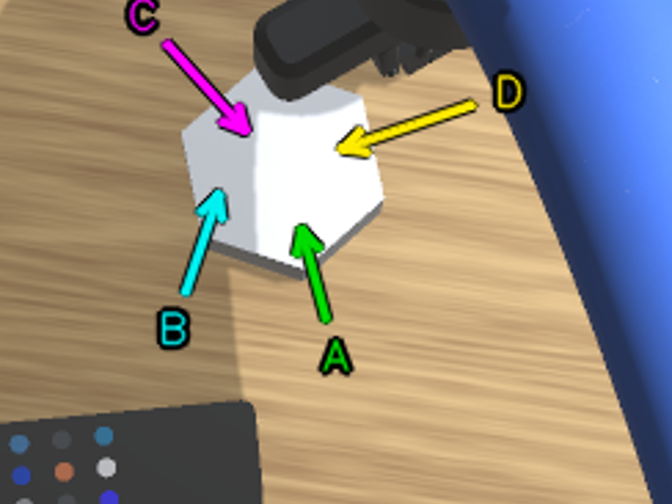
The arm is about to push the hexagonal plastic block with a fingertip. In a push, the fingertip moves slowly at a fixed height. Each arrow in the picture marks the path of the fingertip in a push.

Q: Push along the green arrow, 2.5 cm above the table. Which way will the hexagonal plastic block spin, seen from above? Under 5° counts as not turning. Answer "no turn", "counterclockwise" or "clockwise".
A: no turn
